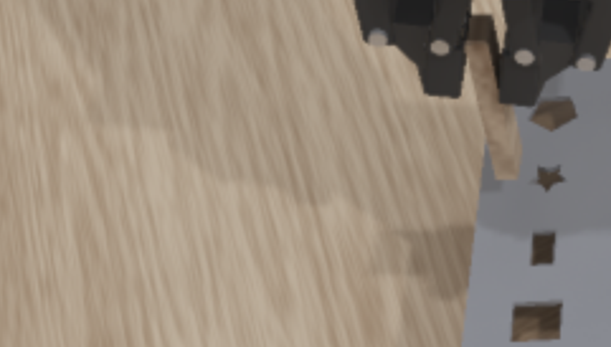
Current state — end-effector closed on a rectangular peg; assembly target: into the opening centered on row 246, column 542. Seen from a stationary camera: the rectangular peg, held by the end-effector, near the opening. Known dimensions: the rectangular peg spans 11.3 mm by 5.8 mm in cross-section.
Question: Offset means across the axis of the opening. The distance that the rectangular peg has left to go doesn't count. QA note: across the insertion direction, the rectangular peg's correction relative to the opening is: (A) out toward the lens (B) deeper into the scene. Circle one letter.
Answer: A
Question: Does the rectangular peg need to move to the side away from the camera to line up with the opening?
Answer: No
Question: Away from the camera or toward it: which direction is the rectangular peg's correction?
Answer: Toward the camera.
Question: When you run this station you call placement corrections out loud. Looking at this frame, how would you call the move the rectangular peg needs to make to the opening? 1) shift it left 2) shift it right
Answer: 2
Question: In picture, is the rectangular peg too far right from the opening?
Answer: No
